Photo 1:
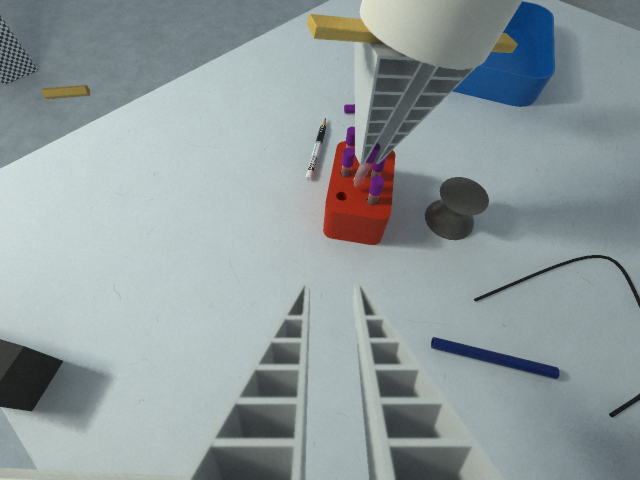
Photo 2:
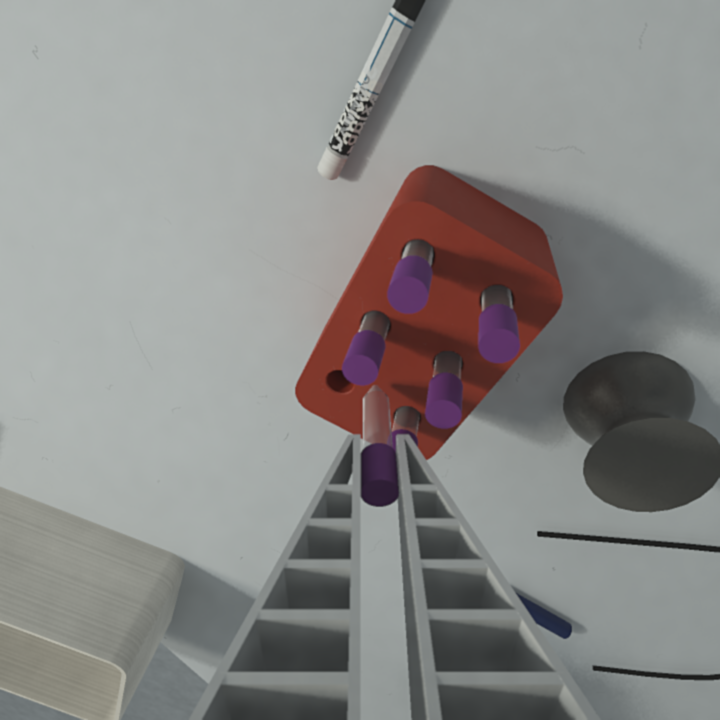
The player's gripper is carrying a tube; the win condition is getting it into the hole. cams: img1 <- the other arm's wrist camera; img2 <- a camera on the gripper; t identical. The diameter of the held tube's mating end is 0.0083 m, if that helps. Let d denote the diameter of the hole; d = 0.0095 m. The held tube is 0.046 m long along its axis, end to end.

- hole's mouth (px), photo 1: [342, 195]
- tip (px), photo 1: [355, 187]
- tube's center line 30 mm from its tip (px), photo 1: [367, 161]
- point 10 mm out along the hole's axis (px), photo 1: [343, 188]
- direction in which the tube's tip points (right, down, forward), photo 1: [-0.22, 0.55, 0.80]
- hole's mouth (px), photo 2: [340, 382]
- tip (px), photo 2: [375, 387]
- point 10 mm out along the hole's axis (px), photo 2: [333, 399]
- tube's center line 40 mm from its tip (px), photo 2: [379, 476]
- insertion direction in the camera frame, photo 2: [0.19, -0.55, 0.82]
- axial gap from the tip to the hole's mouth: 4.3 mm
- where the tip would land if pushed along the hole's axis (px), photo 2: [377, 380]
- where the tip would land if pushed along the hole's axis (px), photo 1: [355, 190]
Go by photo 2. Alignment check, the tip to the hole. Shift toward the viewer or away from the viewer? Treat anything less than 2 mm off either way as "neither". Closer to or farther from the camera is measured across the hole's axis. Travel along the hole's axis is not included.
away
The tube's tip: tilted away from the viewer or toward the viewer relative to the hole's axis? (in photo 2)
away
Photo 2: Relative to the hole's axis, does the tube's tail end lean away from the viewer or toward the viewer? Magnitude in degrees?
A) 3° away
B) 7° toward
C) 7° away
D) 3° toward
D
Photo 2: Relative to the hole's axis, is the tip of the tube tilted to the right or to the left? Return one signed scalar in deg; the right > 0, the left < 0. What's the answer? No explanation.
-10
